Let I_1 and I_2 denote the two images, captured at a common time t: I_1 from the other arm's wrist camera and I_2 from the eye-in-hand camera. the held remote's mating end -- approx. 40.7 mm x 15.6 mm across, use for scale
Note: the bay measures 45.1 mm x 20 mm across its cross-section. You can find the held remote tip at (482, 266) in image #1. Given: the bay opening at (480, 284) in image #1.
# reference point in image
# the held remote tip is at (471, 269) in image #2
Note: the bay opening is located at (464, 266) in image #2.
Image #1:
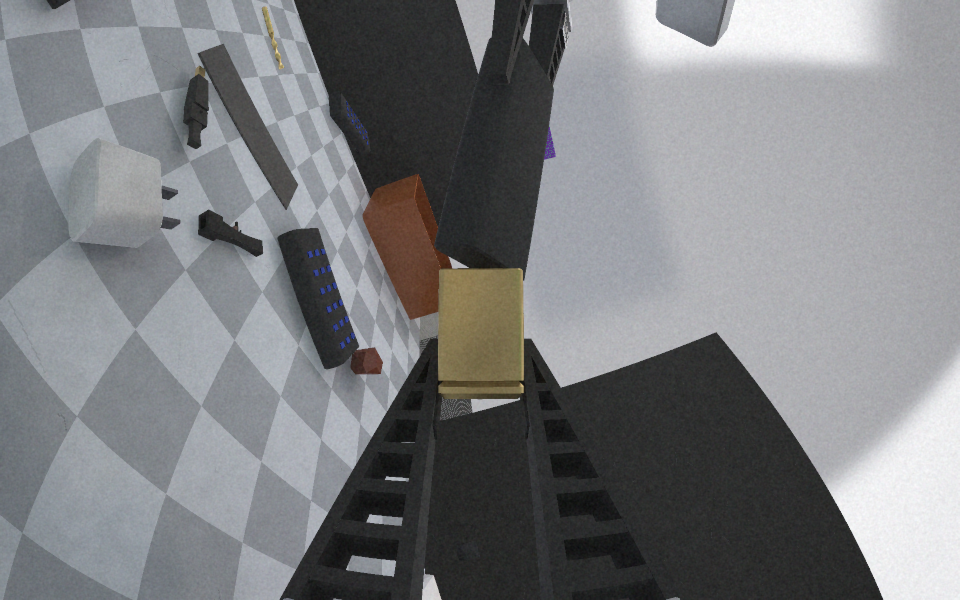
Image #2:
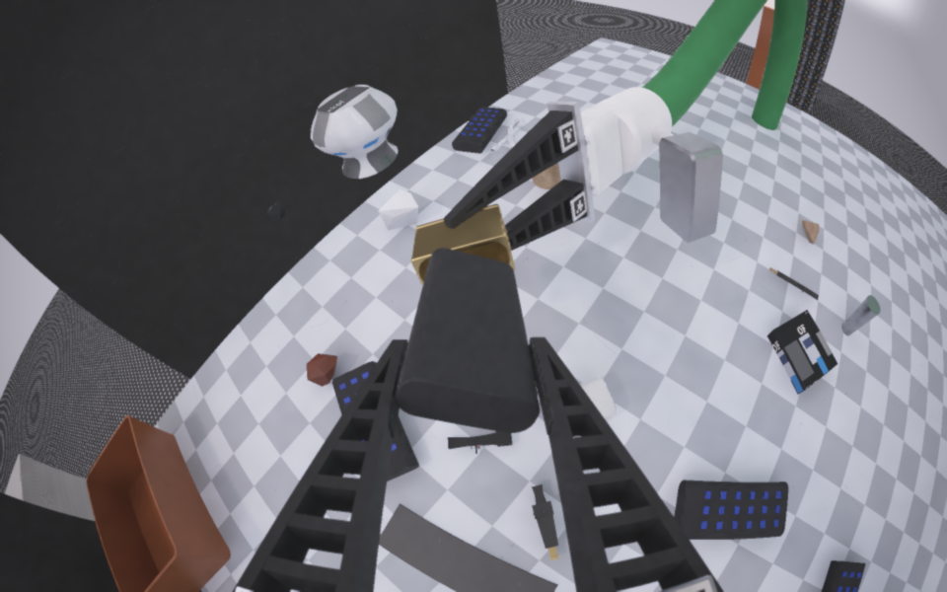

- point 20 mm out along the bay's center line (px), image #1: (480, 226)
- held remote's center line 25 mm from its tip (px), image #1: (496, 196)
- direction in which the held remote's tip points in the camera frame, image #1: [-0.19, 0.97, -0.14]
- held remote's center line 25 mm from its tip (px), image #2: (471, 296)
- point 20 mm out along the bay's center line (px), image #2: (465, 292)
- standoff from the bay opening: 0.005 m
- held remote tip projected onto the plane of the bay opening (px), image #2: (471, 263)
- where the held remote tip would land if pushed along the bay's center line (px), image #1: (482, 281)
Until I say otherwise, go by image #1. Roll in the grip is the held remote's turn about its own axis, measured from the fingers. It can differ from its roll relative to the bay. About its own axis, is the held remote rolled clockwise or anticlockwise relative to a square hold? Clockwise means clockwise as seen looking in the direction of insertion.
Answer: clockwise
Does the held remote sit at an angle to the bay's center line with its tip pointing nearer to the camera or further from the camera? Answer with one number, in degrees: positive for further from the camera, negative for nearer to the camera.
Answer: -0.4
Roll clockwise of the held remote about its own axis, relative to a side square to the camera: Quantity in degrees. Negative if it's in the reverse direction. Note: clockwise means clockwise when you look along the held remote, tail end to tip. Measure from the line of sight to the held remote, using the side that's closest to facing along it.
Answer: +33.2
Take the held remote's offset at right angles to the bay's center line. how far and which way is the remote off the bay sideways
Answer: 1 mm right
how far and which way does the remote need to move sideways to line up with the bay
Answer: 1 mm left
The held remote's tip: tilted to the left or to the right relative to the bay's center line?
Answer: left
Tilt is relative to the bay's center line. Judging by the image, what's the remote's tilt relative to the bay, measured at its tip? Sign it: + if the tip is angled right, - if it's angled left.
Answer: -11.1°
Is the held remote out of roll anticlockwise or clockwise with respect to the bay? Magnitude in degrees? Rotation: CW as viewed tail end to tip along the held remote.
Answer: 31.1° clockwise
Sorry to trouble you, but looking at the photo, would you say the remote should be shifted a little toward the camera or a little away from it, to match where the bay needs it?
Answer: away
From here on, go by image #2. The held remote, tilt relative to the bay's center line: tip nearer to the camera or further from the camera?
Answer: further
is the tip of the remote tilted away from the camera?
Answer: yes
